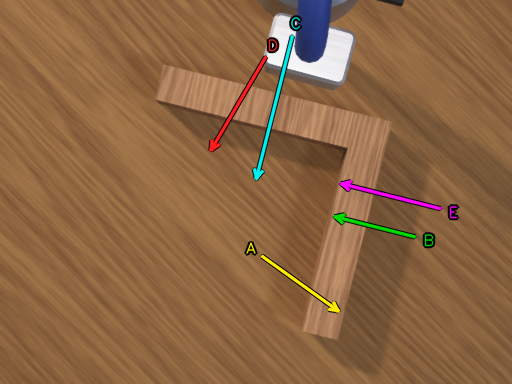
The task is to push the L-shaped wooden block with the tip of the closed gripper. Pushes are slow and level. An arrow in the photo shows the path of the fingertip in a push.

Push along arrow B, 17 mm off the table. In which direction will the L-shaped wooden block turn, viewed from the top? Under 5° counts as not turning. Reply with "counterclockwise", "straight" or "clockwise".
clockwise
